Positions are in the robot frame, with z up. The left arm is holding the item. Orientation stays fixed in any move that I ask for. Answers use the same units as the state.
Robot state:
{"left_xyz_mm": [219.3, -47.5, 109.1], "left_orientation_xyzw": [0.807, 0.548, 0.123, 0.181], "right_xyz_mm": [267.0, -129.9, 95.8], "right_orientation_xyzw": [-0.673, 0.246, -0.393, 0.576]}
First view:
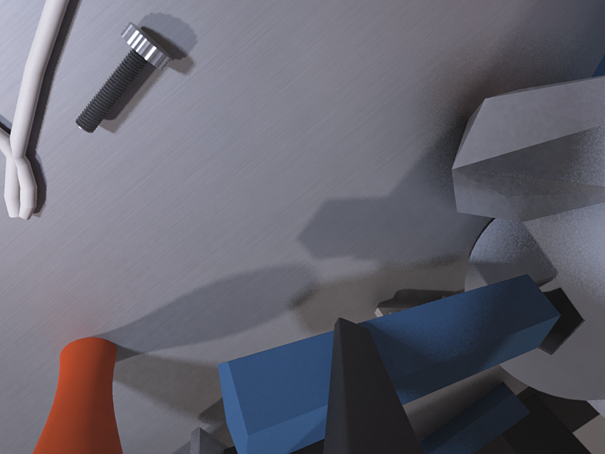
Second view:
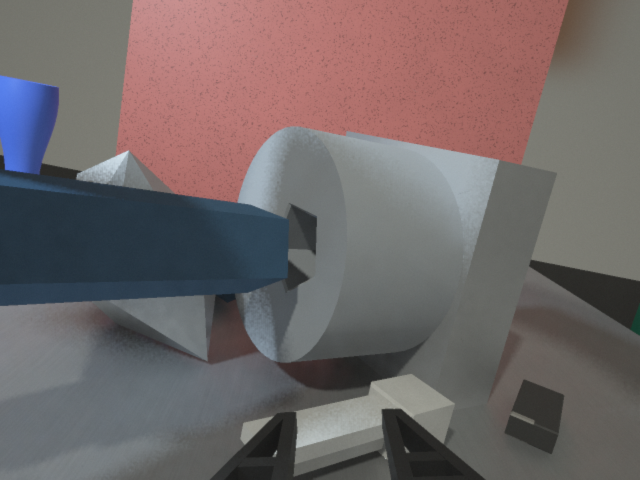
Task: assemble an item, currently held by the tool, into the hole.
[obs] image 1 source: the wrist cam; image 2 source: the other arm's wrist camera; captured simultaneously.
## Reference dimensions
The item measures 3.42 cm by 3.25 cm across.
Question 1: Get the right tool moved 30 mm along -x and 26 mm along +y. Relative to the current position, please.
[-30.0, 26.0, 0.0]
